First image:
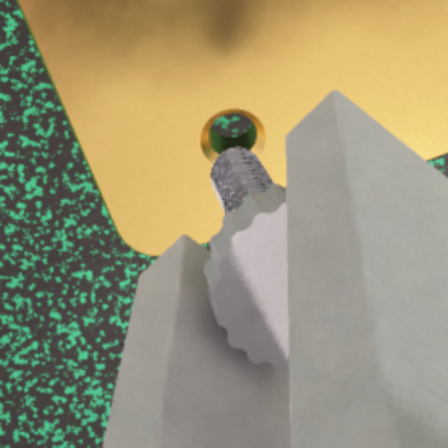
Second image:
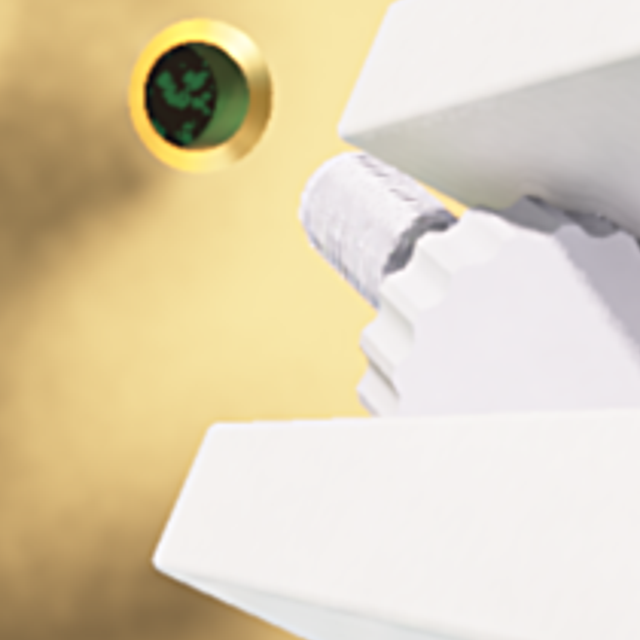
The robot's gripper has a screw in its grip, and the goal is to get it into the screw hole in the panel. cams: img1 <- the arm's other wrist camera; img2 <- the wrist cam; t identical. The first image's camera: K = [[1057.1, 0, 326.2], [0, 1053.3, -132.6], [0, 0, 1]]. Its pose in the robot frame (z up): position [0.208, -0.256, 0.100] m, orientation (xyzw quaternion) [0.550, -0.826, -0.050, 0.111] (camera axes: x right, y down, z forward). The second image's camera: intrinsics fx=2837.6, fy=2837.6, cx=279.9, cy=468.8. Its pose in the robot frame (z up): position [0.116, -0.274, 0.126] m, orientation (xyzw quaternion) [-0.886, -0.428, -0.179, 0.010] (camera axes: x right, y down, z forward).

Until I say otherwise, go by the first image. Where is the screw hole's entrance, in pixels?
x=233, y=139

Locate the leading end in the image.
x=235, y=172

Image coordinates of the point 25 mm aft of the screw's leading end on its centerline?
x=282, y=258

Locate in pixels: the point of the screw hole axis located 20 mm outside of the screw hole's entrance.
x=240, y=219

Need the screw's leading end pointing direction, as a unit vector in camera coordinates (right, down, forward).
[-0.25, -0.03, 0.97]

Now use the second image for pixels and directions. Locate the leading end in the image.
x=354, y=206

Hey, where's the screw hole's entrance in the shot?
x=202, y=96

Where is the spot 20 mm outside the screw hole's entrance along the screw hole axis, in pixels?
x=321, y=101

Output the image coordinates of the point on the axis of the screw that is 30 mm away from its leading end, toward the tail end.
x=549, y=388

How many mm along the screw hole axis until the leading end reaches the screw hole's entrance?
19.7 mm

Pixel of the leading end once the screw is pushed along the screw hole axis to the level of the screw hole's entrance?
x=234, y=190

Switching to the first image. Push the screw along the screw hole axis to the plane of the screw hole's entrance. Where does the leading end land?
x=228, y=99

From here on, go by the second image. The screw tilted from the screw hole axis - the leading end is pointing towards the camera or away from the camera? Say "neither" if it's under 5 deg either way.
neither

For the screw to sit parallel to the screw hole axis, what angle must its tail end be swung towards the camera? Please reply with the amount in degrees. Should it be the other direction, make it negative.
-3

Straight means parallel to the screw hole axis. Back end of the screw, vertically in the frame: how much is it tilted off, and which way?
12°, down

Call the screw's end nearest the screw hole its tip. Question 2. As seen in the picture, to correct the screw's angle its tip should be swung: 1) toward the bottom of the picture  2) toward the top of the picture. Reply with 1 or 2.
1

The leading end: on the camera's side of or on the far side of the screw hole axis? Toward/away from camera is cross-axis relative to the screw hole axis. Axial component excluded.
far side

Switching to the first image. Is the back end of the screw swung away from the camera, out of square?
No

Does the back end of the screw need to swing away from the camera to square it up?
Yes
